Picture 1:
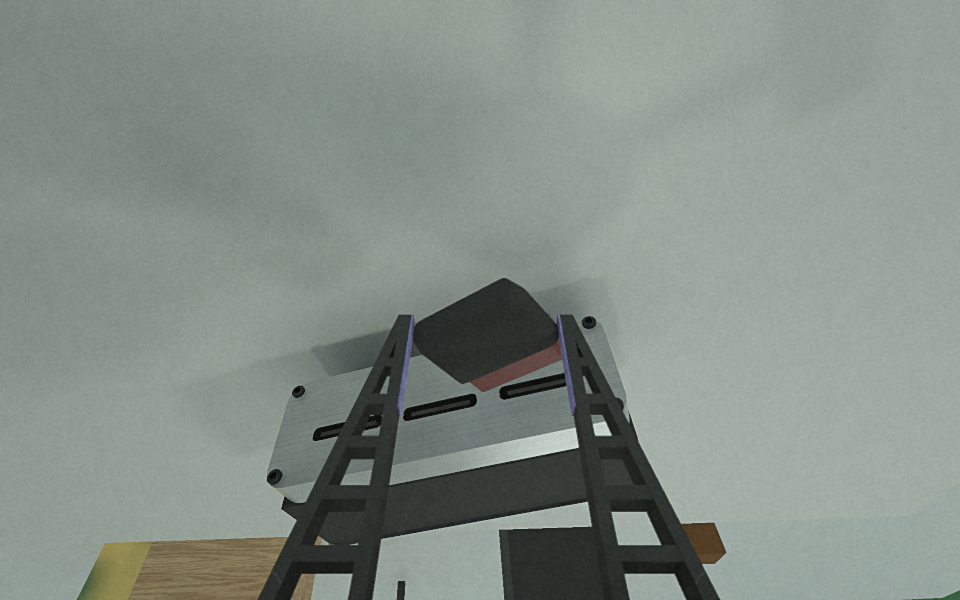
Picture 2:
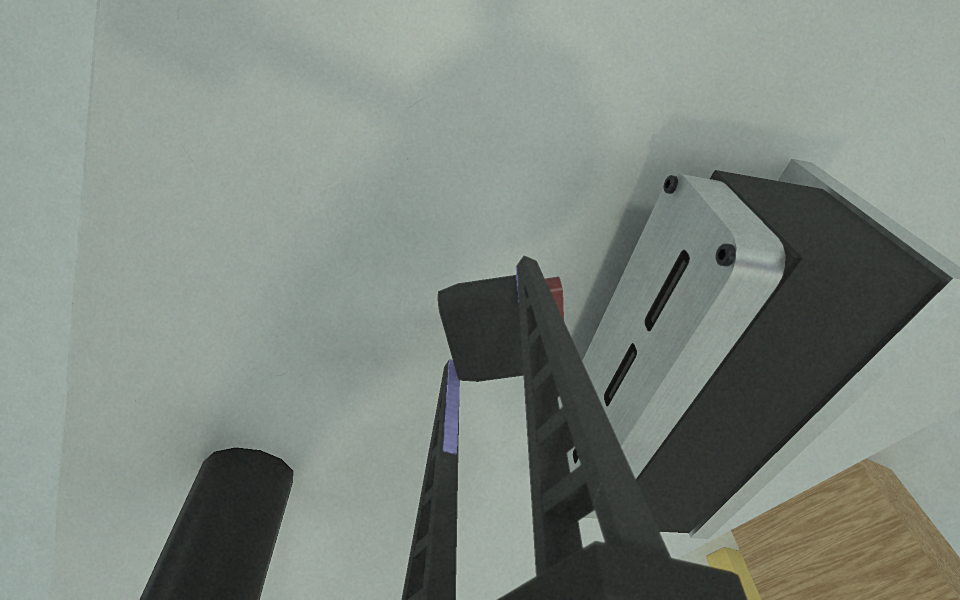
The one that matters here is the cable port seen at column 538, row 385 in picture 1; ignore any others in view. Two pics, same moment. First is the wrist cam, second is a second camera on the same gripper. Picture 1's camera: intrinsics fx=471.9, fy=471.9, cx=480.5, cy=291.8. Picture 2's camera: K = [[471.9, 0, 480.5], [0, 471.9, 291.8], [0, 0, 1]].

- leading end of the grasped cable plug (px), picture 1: (521, 368)
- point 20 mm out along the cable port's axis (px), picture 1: (527, 356)
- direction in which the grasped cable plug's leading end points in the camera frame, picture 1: [0.58, 0.57, 0.58]
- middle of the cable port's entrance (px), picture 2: (665, 292)
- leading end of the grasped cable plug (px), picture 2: (562, 322)
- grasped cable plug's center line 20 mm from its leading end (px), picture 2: (497, 331)
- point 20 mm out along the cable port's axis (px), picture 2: (612, 285)
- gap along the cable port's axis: 42.3 mm
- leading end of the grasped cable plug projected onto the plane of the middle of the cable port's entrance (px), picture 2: (689, 337)
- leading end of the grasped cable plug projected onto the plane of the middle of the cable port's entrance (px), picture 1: (545, 432)

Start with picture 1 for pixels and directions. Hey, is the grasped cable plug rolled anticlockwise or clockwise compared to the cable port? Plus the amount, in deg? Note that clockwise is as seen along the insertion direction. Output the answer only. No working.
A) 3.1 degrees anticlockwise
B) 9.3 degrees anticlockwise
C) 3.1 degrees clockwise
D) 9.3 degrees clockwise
C

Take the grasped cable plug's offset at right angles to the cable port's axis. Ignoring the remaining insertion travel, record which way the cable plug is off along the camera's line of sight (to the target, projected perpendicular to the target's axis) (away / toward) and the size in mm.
Toward, 22.4 mm

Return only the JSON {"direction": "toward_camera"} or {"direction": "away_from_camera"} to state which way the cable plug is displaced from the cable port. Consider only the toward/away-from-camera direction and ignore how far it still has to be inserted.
{"direction": "toward_camera"}

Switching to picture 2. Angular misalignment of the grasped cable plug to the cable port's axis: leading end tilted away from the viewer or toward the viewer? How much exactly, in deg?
11.3 degrees toward

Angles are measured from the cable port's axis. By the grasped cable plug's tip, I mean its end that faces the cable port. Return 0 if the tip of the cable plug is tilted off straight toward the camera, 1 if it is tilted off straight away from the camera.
0
